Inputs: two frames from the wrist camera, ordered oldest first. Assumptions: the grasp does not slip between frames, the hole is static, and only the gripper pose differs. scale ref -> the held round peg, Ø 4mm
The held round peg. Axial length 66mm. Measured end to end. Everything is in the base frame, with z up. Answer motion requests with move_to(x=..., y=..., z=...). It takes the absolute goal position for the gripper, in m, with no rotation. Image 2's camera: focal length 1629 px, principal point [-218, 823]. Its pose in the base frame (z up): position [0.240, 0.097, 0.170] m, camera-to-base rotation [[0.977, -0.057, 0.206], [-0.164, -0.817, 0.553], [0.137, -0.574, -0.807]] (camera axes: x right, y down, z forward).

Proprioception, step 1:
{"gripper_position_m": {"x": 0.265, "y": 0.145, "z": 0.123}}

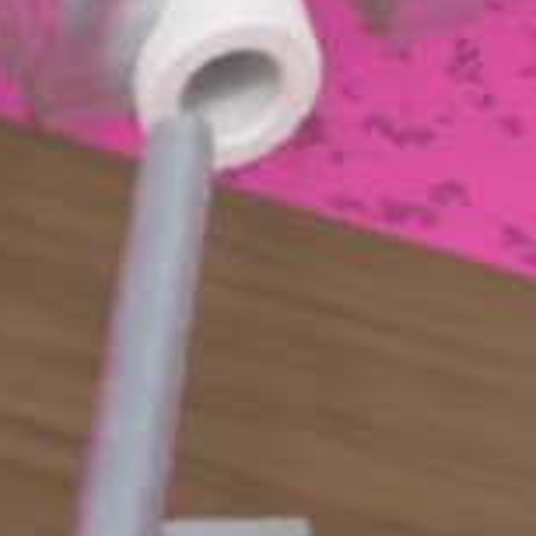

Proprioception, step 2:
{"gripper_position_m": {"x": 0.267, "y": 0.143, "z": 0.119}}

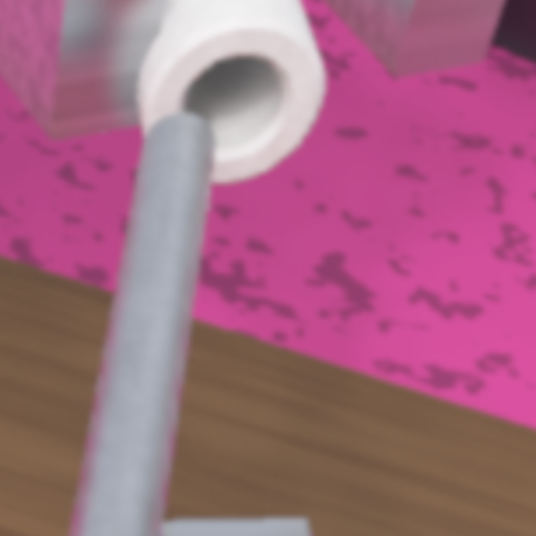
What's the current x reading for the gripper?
0.267

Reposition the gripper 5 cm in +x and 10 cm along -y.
move_to(x=0.317, y=0.043, z=0.119)

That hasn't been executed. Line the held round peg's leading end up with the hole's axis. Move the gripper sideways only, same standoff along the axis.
move_to(x=0.270, y=0.142, z=0.120)
